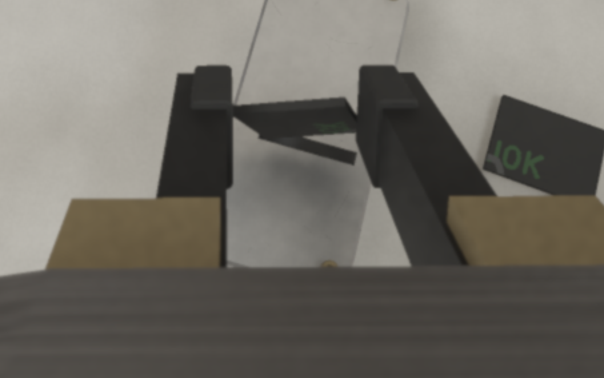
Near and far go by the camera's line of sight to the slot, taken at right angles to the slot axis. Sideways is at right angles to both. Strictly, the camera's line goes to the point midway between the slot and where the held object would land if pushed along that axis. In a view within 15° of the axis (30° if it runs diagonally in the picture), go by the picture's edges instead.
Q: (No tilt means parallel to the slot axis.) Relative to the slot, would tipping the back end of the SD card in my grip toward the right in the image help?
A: Yes
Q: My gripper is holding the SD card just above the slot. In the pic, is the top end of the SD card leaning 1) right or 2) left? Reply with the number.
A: 2
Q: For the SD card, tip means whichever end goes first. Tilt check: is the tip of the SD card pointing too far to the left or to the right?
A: right
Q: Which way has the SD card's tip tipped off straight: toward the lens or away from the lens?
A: Away from the lens, by 11°.
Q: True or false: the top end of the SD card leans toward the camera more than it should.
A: True
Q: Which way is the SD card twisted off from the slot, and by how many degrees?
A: Counterclockwise, 16°
